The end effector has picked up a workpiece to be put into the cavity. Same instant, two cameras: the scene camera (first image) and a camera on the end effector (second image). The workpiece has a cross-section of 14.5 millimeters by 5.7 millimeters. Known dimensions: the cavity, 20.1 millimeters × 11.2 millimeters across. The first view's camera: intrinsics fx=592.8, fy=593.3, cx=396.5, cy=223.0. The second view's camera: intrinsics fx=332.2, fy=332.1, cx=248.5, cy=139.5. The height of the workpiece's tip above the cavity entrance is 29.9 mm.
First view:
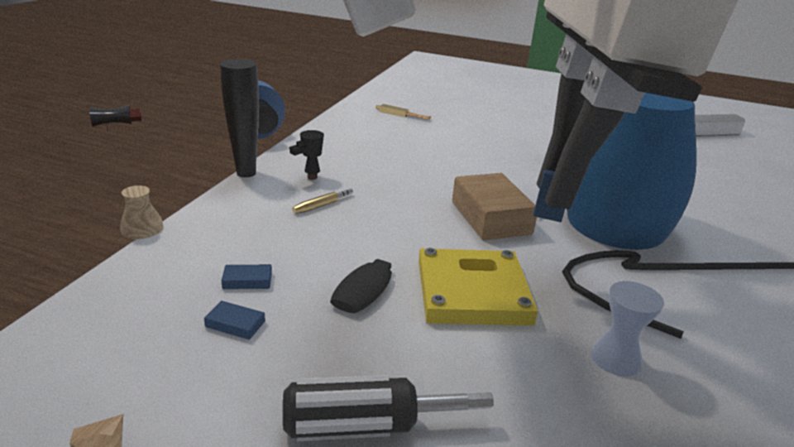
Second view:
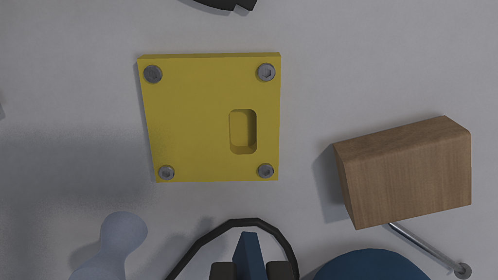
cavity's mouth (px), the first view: (477, 264)
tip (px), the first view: (547, 218)
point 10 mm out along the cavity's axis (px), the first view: (480, 248)
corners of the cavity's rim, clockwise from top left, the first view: (457, 258), (494, 259), (498, 271), (460, 270)
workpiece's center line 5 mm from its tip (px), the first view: (549, 209)
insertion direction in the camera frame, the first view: [-0.06, 0.86, 0.50]
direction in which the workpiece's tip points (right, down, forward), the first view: [-0.16, 0.92, 0.36]
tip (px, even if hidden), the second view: (243, 245)
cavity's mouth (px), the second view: (243, 132)
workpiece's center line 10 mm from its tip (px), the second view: (248, 268)
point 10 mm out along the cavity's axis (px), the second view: (242, 142)
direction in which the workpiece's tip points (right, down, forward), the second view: [-0.16, -0.50, 0.85]
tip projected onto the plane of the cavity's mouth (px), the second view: (244, 197)
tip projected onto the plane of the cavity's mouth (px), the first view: (536, 266)

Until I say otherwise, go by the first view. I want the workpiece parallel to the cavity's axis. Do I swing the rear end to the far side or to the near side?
near side

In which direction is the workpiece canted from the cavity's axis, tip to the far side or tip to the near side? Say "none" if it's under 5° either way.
near side

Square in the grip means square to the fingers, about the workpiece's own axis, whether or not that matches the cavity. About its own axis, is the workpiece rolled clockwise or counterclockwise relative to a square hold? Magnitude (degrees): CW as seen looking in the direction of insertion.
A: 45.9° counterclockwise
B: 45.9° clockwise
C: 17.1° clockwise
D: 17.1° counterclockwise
C

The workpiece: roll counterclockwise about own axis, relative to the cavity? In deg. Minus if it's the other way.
-16.7

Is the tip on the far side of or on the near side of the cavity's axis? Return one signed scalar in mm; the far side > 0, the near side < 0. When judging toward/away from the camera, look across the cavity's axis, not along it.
9.2

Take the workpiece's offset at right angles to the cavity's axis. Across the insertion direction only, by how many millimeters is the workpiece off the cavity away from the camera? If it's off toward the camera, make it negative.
+9.2 mm

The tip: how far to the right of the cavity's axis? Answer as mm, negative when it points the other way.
30.4

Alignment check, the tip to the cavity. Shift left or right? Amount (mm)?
30.4 mm left

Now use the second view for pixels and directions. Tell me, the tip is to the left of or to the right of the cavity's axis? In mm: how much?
1.0 mm right

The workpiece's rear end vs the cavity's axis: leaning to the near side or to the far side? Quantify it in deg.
5.6° to the far side
